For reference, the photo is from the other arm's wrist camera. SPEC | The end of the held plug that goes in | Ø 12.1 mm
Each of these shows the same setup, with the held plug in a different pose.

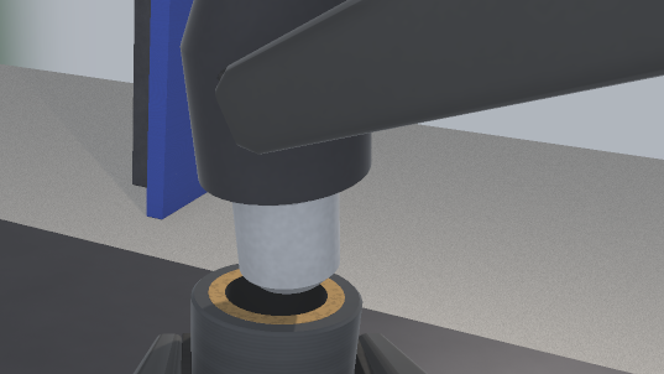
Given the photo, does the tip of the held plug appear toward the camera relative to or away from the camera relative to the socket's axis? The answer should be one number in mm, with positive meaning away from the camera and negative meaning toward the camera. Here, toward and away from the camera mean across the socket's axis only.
-1
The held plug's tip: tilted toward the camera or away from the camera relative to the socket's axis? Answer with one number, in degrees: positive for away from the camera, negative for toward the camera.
8
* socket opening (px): [275, 292]
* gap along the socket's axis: 3 mm

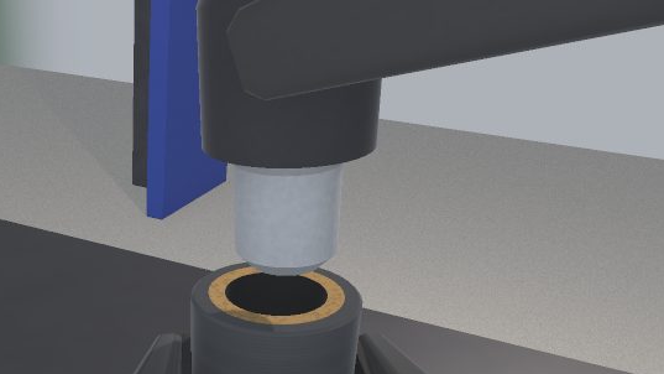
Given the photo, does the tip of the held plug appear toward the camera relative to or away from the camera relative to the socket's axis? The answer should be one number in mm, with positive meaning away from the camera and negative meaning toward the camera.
-1
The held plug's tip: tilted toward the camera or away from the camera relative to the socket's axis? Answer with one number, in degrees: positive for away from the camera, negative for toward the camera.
1
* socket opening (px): [275, 292]
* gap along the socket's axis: 5 mm

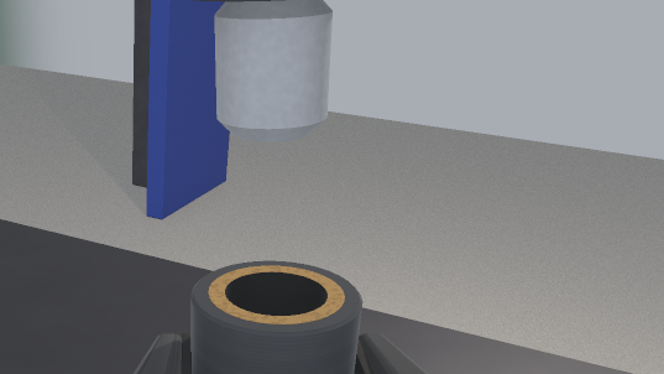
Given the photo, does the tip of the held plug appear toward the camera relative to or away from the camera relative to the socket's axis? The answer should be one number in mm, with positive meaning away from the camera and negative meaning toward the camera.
-1
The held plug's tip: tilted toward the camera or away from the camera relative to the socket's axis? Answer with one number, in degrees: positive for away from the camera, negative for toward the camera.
1
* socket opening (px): [275, 292]
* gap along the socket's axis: 20 mm

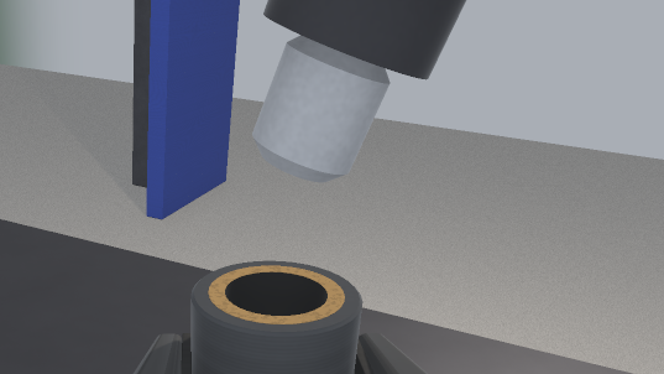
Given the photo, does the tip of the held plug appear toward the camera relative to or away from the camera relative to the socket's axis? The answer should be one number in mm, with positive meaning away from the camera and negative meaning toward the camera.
2
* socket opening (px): [275, 292]
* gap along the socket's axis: 15 mm

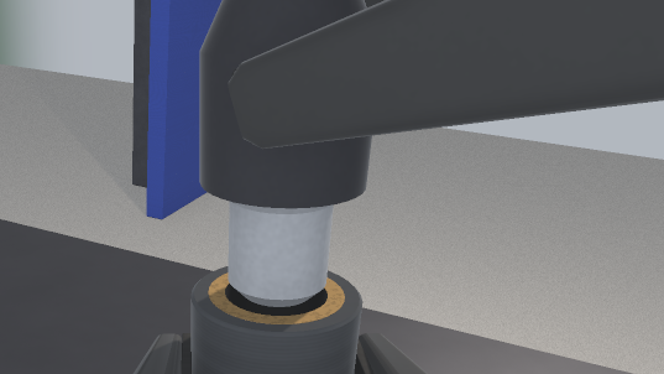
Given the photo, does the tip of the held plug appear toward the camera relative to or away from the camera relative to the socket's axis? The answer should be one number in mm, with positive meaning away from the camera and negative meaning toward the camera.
0
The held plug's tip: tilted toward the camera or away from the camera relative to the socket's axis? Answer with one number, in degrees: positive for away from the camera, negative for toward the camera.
0
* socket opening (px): [275, 292]
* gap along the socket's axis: 0 mm

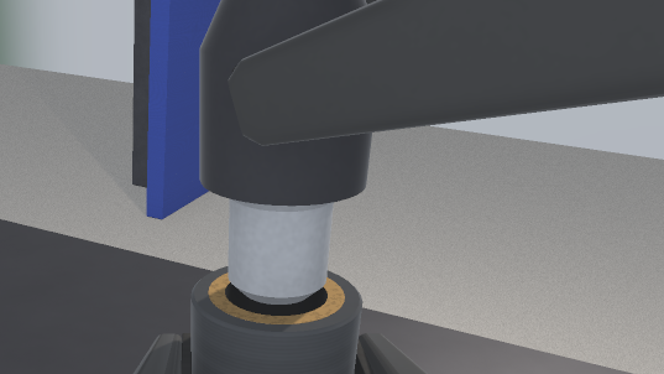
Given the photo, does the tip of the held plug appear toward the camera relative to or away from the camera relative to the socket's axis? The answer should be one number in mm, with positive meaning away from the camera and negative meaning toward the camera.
0
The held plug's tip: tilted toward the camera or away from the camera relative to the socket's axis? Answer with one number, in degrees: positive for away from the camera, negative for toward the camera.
0
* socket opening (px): [275, 292]
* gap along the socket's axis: 0 mm

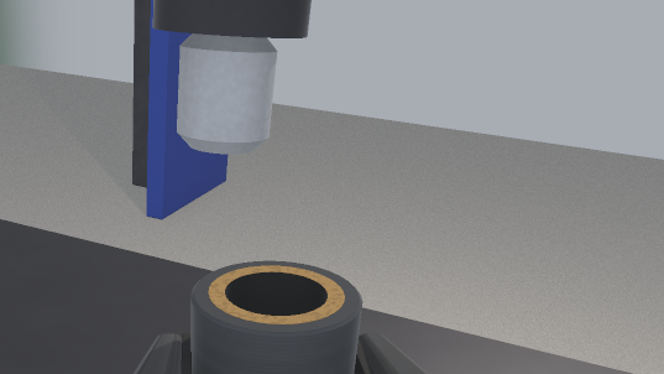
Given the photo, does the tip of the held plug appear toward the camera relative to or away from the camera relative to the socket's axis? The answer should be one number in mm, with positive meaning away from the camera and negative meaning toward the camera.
13
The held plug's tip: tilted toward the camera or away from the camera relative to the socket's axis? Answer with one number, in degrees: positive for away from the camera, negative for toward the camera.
-3
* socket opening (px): [275, 292]
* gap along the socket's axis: 15 mm

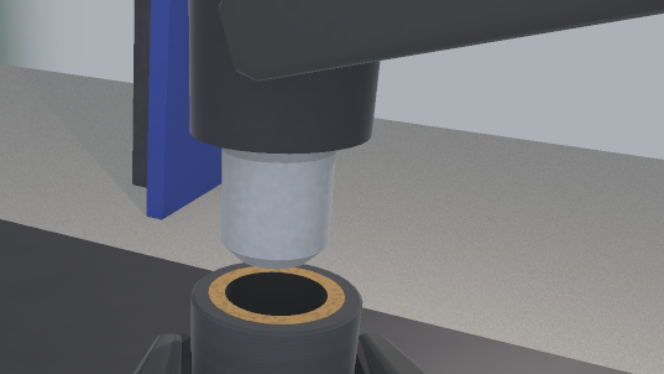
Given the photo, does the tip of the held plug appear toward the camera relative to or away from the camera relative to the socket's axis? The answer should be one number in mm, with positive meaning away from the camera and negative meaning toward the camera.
-4
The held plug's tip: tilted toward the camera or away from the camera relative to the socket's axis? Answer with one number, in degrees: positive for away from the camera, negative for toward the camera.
0
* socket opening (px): [275, 292]
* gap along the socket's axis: 7 mm
